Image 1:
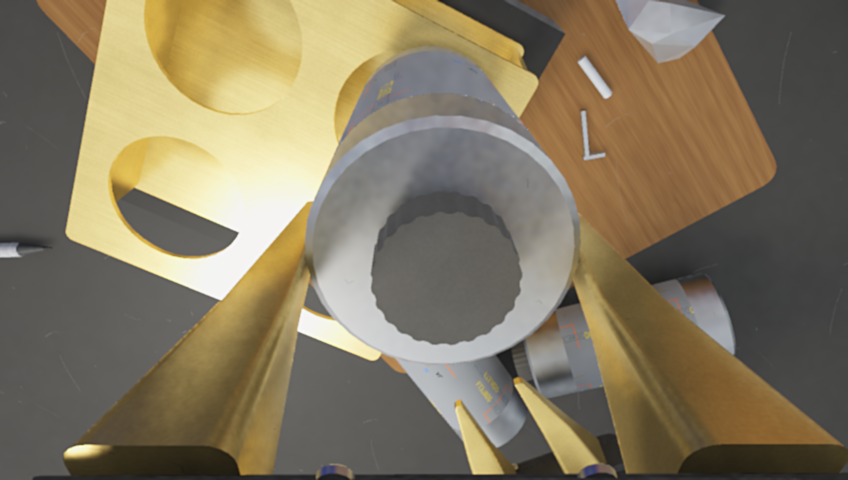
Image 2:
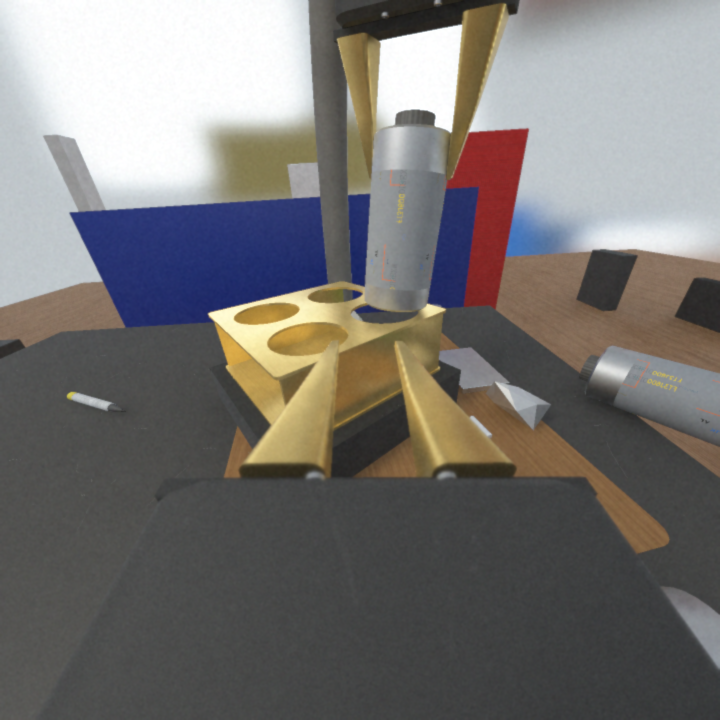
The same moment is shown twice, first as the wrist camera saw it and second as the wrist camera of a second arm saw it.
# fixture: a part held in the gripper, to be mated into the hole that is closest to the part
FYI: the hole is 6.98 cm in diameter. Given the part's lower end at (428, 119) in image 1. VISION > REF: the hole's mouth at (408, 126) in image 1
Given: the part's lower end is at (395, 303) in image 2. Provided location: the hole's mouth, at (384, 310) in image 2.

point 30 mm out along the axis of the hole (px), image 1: (402, 149)
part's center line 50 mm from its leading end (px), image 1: (431, 150)
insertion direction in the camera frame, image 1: [0.06, -0.49, 0.87]
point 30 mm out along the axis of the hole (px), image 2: (383, 281)
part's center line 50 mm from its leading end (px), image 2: (400, 251)
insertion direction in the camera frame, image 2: [0.05, 0.87, 0.49]
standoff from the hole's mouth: 7 mm
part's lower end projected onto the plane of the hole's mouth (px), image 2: (395, 310)
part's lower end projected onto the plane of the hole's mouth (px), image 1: (429, 115)

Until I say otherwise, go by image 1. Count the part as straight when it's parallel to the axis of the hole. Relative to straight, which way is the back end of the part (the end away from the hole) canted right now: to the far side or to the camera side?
Camera side

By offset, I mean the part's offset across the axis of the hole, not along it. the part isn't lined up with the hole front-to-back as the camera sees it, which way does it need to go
back, away from the camera

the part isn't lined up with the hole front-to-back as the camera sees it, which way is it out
forward, toward the camera

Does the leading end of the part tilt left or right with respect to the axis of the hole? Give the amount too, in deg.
left, 3°

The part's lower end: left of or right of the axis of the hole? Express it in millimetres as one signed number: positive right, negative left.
+8

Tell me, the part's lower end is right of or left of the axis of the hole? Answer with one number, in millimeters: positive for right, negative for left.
+8
